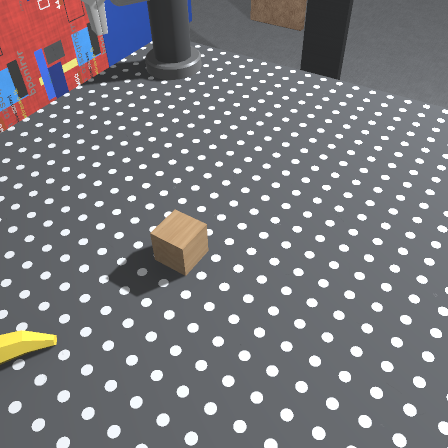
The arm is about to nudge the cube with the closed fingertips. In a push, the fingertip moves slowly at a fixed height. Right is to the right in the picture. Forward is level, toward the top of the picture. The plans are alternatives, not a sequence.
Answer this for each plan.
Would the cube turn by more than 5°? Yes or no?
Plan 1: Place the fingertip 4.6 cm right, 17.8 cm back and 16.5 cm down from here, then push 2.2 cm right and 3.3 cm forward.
No
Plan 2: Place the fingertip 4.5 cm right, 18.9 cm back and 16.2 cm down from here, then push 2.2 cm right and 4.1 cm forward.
No
